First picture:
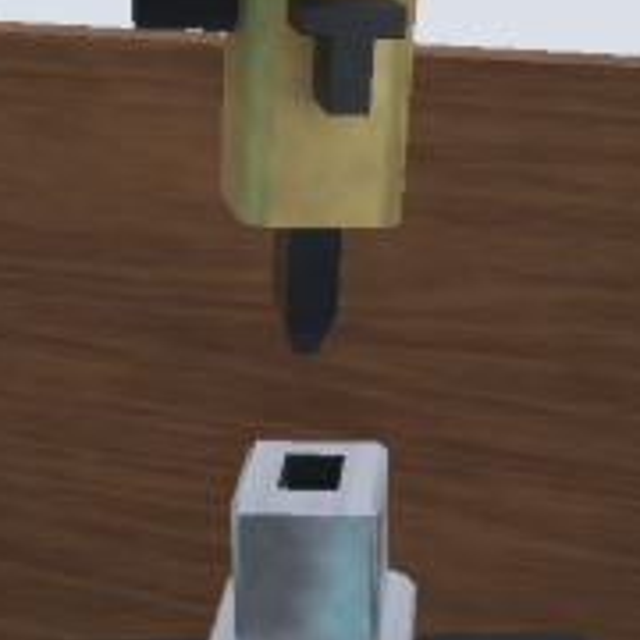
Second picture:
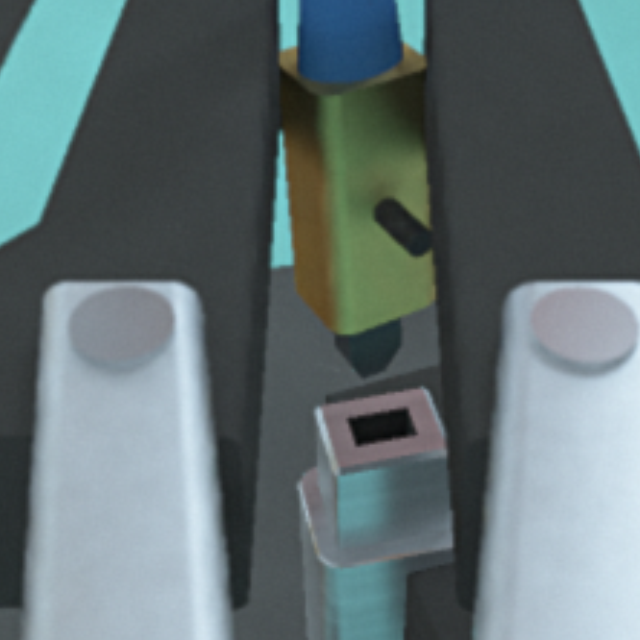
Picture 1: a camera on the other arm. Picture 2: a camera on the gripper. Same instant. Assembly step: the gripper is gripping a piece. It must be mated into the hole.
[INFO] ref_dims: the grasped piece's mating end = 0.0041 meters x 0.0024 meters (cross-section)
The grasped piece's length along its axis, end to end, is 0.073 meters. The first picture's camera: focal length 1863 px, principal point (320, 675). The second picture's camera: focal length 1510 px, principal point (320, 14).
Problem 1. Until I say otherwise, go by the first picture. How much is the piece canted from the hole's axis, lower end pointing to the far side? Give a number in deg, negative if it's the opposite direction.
-1
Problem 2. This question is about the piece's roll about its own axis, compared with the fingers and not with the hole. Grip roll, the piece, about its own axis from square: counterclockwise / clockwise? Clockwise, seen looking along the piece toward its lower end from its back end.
Counterclockwise
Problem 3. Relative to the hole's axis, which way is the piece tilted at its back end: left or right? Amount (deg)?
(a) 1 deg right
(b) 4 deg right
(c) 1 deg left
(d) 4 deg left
b
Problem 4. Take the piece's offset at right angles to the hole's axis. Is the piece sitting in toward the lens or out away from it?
out
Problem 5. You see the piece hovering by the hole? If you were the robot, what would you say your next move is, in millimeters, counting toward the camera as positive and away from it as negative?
+1 mm
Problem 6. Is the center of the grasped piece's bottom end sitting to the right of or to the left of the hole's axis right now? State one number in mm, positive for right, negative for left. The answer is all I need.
0
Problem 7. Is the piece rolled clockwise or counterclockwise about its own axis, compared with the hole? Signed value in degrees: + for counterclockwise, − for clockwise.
15
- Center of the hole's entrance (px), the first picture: (311, 471)
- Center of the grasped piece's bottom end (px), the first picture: (301, 348)
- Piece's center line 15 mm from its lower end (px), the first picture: (318, 19)
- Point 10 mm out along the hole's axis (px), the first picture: (308, 270)
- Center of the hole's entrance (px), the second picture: (382, 426)
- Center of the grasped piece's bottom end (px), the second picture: (369, 371)
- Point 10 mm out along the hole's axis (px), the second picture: (380, 319)
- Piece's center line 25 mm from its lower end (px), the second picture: (350, 55)
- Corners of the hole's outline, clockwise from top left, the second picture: (346, 417), (407, 406), (418, 435), (355, 447)
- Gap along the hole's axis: 6 mm
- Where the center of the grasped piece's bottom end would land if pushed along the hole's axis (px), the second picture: (371, 433)
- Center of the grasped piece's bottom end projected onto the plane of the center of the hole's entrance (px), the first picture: (303, 464)
